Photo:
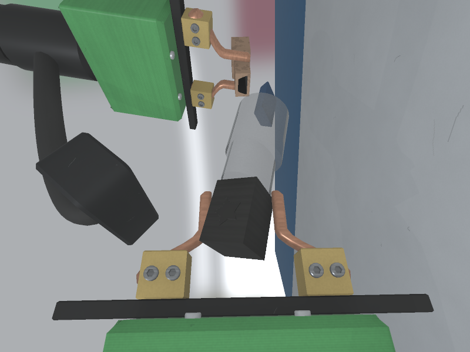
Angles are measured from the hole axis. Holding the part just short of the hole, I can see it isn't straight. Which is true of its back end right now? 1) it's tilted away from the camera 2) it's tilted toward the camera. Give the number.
2
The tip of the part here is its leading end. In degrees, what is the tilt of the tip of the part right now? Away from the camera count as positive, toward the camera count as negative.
+3°
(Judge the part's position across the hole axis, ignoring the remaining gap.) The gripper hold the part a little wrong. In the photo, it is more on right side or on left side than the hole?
Right side
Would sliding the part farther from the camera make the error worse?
No
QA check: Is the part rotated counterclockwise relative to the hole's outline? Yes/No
Yes
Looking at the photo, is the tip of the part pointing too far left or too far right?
It's pointing too far right.
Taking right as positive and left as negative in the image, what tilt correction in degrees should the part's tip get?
-14°
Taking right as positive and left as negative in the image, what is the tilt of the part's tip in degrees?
14°
